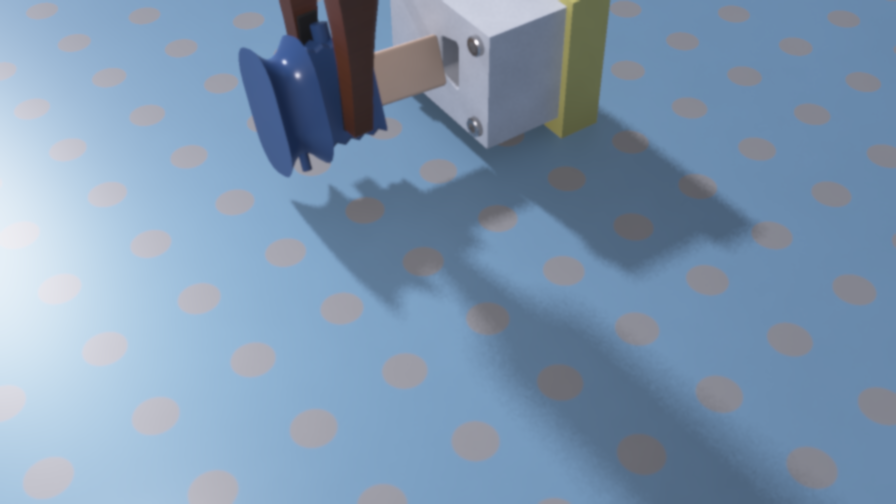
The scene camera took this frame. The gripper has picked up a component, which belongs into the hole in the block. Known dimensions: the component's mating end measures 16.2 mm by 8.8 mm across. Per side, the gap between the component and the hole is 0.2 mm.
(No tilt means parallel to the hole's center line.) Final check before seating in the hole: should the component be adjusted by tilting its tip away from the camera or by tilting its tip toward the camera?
It should be adjusted by tilting its tip 2.2° away from the camera.

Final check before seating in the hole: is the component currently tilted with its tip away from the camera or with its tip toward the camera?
It is tilted with its tip 2.2° toward the camera.

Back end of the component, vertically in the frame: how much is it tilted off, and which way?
3.4°, up

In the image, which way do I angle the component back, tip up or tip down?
Tip up

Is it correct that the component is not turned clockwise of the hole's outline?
Yes

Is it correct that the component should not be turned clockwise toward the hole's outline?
No

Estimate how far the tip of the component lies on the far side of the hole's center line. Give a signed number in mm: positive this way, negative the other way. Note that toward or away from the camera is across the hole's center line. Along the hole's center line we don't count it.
4.4
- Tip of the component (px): [435, 58]
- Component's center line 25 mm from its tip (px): [363, 81]
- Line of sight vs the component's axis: 65.4°
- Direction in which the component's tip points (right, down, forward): [0.86, -0.35, 0.37]
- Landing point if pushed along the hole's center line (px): [441, 56]
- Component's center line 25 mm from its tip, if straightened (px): [366, 85]
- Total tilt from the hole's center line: 4.0°
